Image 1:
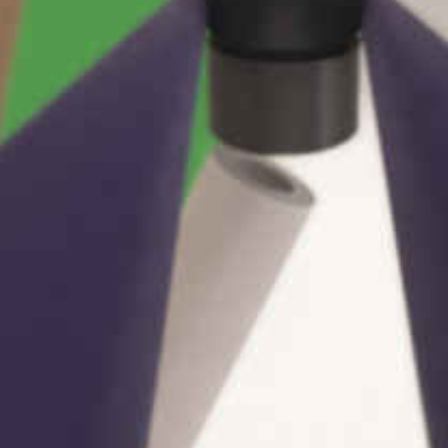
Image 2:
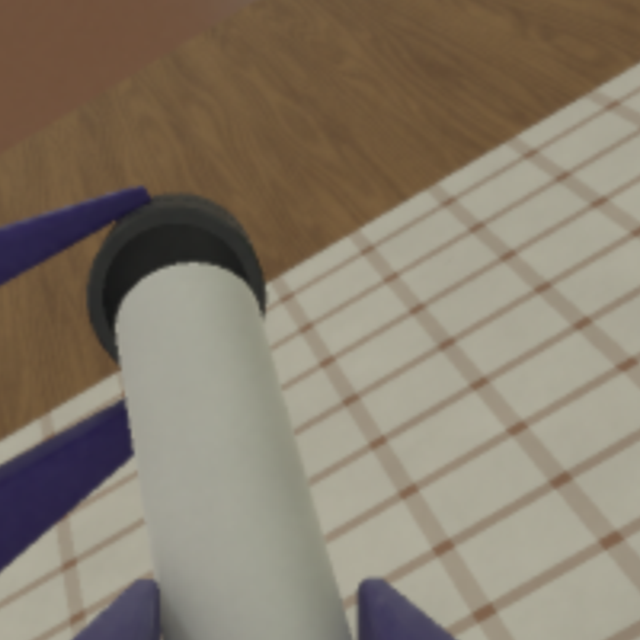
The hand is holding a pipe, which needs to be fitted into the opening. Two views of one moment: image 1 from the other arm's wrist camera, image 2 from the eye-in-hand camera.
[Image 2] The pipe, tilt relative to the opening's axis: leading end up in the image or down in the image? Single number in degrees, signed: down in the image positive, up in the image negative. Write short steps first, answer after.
Leading end at [188, 325]
30 mm back along its center line: [229, 513]
If it were straight, that would be at [188, 376]
The difference has a component of 144.9 px down in the image
At about 11.33 px/mm, that's 144.9 / 11.33 = 12.8 mm
Its rear end leans asin(12.8 / 30) = 25° that way, so its leading end points up in the image
Answer: -25

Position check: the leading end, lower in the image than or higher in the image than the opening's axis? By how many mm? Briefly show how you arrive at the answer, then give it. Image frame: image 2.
Leading end at [188, 325], opening at [176, 297]
Gap along the axis ≈ 6.5 mm
Pushed straight in, it lands at [188, 316]
Its miss has a component of 19.1 px down in the image
Scale that way ≈ 9.4 px/mm
Offset = 19.1 / 9.4 = 2.0 mm
Answer: lower, 2.0 mm

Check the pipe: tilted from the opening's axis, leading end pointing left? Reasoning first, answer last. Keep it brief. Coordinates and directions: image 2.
Leading end at [188, 325]
30 mm back along its center line: [229, 513]
If it were straight, that would be at [188, 376]
The difference has a component of 40.4 px right
At about 11.61 px/mm, that's 40.4 / 11.61 = 3.5 mm
Its rear end leans asin(3.5 / 30) = 7° that way, so its leading end points left
Answer: yes

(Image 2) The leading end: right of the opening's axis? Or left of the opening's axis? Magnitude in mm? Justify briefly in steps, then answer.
Leading end at [188, 325], opening at [176, 297]
Gap along the axis ≈ 6.5 mm
Pushed straight in, it lands at [188, 316]
Its miss has a component of 11.7 px right
Scale that way ≈ 9.44 px/mm
Offset = 11.7 / 9.44 = 1.2 mm
Answer: right, 1.2 mm
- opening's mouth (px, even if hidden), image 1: [283, 126]
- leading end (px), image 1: [264, 174]
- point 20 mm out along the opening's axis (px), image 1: [283, 271]
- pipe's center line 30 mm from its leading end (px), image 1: [165, 376]
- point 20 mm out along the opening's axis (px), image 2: [174, 324]
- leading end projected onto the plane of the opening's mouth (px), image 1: [264, 126]

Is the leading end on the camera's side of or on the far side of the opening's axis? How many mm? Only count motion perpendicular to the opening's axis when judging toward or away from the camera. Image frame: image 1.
far side, 0.1 mm
